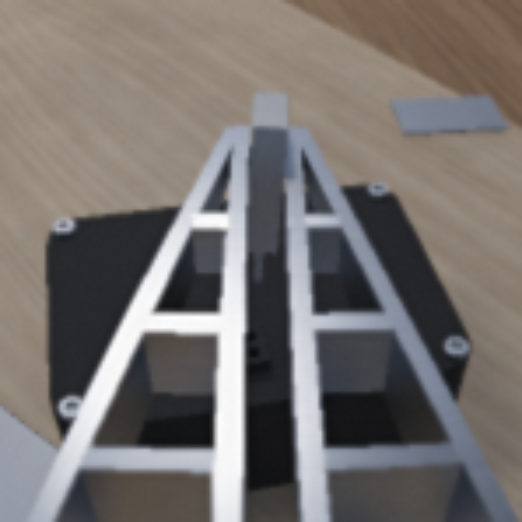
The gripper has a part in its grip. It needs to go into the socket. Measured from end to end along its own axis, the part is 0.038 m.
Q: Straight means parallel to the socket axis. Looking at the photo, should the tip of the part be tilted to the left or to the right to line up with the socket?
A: To the right.

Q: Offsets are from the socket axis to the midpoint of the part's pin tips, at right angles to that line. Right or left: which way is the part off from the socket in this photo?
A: It's off to the right.

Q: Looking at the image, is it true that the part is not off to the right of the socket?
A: No

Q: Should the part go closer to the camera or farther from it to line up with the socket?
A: Farther

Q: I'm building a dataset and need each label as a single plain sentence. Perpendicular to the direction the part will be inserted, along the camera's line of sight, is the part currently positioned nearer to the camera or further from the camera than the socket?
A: It is positioned nearer to the camera.

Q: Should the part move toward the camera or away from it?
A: away
